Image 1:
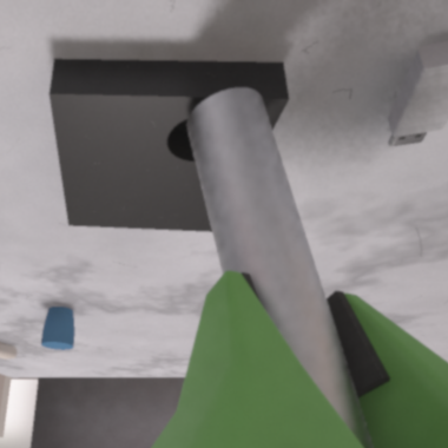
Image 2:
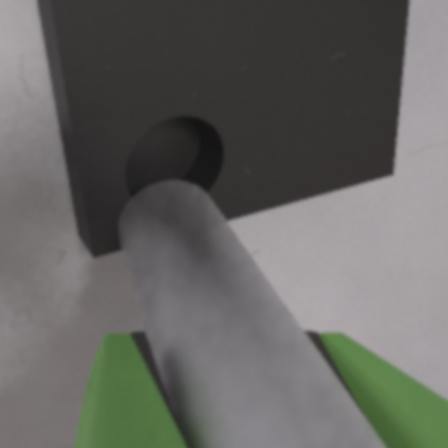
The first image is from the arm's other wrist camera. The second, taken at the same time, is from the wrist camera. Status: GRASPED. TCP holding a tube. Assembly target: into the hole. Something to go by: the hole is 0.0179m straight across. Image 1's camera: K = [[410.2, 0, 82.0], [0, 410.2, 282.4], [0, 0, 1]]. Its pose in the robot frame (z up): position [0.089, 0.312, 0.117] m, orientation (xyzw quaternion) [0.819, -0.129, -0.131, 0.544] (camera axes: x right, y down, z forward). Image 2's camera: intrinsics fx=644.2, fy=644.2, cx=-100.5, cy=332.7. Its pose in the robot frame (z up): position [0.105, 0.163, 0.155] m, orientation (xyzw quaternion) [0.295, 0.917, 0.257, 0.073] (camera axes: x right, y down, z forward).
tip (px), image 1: (223, 115)
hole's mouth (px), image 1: (201, 139)
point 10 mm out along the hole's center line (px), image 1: (202, 170)
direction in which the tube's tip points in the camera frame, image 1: [-0.12, -0.94, 0.32]
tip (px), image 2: (166, 225)
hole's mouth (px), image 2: (174, 165)
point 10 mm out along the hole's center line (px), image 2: (196, 183)
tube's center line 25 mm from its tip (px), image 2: (193, 282)
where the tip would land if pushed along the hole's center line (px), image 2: (162, 222)
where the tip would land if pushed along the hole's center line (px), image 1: (223, 109)
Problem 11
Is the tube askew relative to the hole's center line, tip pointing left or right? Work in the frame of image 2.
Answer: right
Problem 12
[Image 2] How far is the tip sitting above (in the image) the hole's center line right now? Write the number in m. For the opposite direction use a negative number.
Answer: -0.0109
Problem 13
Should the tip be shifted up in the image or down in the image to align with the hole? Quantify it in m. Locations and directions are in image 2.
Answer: 0.0109 m up
